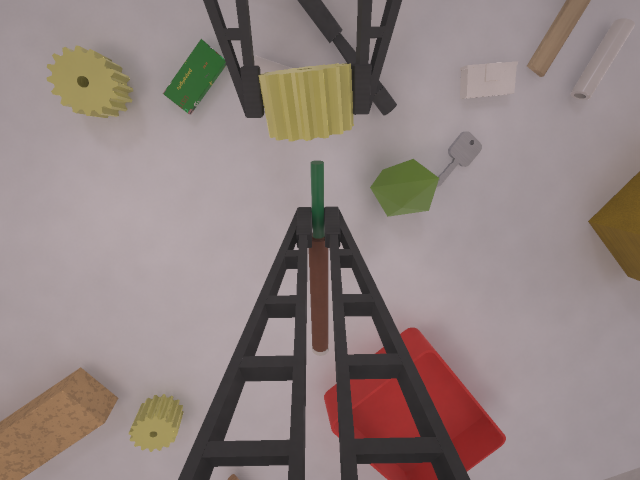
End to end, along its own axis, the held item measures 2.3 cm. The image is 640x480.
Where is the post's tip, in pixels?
(317, 162)
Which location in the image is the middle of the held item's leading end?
(311, 129)
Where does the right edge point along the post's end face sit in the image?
(323, 162)
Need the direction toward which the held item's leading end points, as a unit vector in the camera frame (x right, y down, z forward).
[0.10, 0.86, 0.51]
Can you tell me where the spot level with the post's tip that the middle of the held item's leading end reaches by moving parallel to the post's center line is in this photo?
(311, 158)
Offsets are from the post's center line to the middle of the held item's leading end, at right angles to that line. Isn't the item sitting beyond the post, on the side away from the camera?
Yes
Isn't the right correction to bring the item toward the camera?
Yes
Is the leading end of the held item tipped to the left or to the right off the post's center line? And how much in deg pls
right, 5 deg
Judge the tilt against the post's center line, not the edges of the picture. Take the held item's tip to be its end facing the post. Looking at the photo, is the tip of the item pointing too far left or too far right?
It's pointing too far right.
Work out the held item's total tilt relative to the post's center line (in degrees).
5 deg
